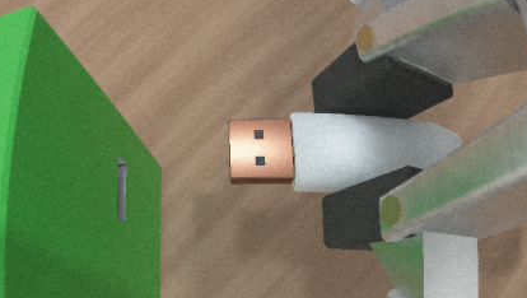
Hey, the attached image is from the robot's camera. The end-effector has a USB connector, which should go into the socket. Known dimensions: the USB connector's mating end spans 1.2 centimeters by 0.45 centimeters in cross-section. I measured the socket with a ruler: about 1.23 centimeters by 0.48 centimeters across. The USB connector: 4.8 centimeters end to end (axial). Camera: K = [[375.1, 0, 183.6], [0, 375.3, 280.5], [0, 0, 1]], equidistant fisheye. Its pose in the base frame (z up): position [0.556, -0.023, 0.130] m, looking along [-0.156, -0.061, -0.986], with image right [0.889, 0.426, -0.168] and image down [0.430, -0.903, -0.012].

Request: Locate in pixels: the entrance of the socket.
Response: (121, 189)
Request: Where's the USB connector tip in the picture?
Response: (229, 152)
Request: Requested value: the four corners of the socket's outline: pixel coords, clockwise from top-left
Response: (118, 156), (126, 163), (125, 223), (116, 218)
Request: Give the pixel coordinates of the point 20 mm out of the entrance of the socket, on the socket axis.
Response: (226, 185)
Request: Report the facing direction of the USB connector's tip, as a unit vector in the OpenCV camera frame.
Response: [-0.99, 0.00, 0.17]
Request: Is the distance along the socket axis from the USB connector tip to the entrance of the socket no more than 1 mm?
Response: No
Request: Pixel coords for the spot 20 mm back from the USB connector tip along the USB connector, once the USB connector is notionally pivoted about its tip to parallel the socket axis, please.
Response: (332, 152)
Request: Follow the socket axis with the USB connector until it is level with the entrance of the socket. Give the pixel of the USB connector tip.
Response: (125, 158)
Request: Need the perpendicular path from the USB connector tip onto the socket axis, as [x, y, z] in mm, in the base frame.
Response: [3.0, -6.4, 1.6]
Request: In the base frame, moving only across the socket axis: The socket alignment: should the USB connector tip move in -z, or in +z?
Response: +z
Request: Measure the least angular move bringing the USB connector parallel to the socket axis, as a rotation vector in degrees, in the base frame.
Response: [0, 0, 0]
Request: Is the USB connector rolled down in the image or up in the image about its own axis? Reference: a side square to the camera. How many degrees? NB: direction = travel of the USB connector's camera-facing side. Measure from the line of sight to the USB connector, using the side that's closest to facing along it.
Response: Up, 20°
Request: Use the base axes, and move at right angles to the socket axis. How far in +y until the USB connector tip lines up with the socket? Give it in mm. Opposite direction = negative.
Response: -6.4
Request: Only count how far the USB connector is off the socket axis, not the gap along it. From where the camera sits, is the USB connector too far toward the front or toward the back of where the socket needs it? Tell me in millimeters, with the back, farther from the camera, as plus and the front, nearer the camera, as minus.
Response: +3.7 mm
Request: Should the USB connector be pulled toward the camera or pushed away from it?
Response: pulled
